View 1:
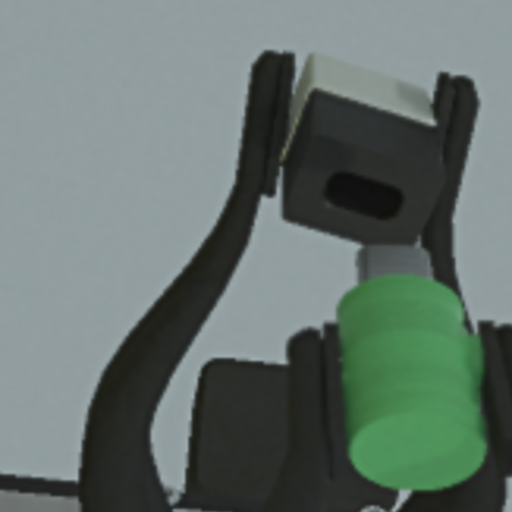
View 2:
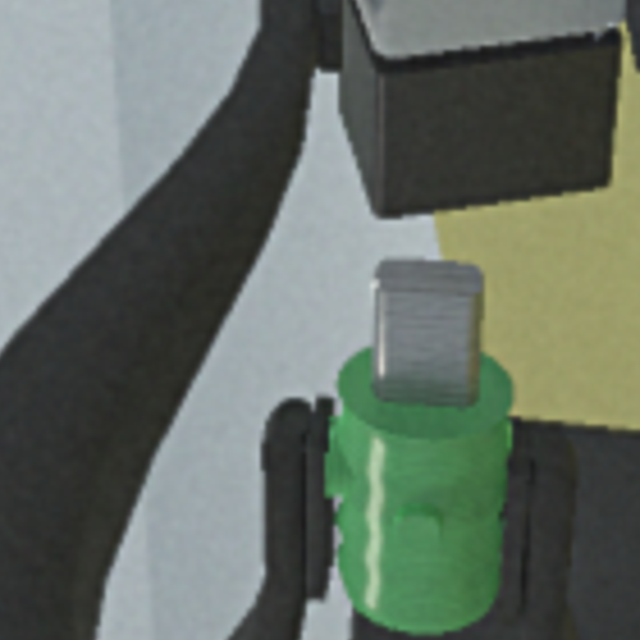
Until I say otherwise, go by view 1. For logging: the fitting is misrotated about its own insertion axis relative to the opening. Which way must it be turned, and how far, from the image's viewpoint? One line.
clockwise 17 degrees
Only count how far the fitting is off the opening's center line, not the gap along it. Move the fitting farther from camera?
No
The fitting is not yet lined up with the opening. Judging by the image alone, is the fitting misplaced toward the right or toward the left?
Toward the right
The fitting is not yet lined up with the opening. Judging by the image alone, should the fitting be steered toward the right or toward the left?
Toward the left
